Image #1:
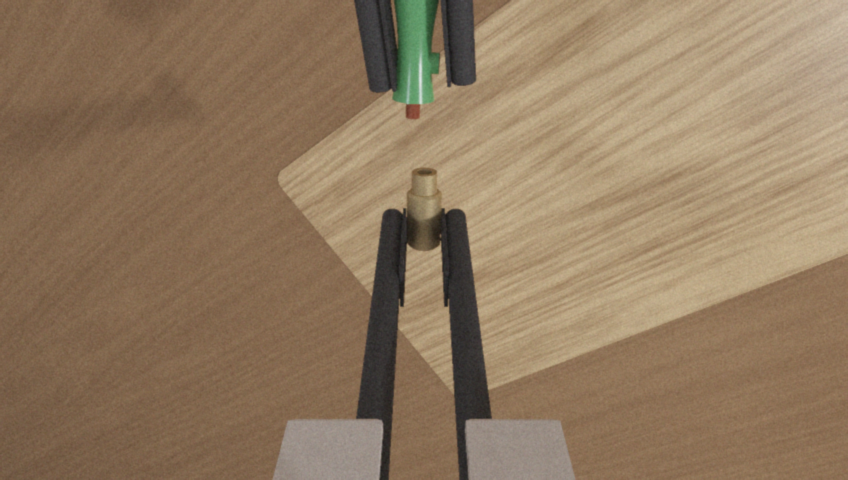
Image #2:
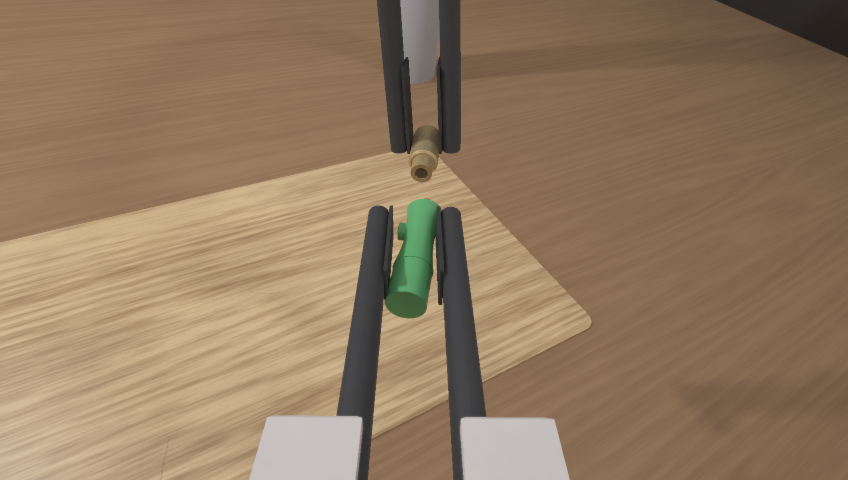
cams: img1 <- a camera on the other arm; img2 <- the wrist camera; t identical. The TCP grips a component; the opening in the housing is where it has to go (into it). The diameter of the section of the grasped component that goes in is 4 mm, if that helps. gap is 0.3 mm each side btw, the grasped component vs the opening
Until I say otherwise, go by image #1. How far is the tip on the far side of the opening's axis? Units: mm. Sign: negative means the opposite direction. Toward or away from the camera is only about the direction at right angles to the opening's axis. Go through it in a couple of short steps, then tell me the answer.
Image #1: tip at (412, 117), opening at (424, 171)
Image #2: tip at (426, 203), opening at (421, 173)
Let g be the gap along the axis, d the offset away from image #1's camera, and s the offset to the right in image #1
s ≈ -3.4 mm
In image #1 it looks 14.8 mm out along the axis: 0.94 g + 0.35 d = 14.8
In image #2 it looks 8.9 mm out along the axis: 0.6 g + 0.79 d + 0.17 s = 8.9
Solving: g = 15.7 mm, d = 0.1 mm
=> 0.1
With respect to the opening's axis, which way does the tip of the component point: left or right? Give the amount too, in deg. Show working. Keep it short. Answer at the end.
Tip at (412, 117)
20 mm back along its center line: (415, 39)
If it were straight, that would be at (412, 39)
The difference has a component of 2.5 px right
At about 3.91 px/mm, that's 2.5 / 3.91 = 0.6 mm
Its back end leans asin(0.6 / 20) = 2° that way, so its tip points left
=> Left, 2°
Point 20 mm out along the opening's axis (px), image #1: (425, 102)
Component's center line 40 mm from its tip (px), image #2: (407, 299)
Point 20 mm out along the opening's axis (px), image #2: (414, 211)
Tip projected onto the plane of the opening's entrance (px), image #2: (431, 174)
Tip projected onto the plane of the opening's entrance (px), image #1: (412, 171)
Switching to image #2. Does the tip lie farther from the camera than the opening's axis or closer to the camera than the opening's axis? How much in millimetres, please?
Closer, 0.5 mm
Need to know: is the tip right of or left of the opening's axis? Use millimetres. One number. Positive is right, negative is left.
3.4
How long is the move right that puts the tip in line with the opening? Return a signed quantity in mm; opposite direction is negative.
-3.4
